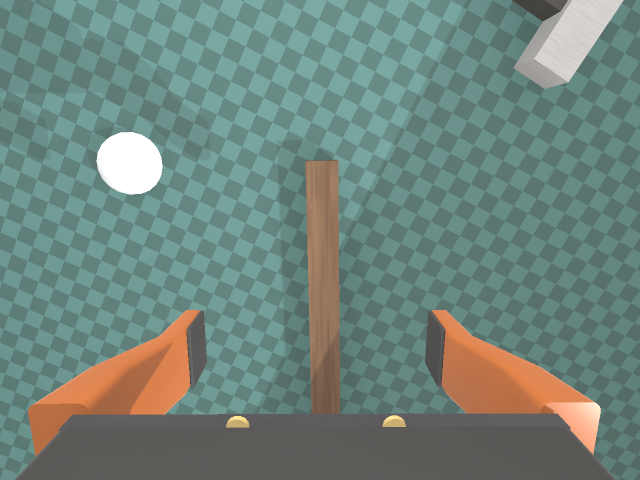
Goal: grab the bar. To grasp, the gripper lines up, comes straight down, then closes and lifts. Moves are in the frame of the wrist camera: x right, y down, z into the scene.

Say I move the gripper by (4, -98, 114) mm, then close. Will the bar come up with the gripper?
Yes.
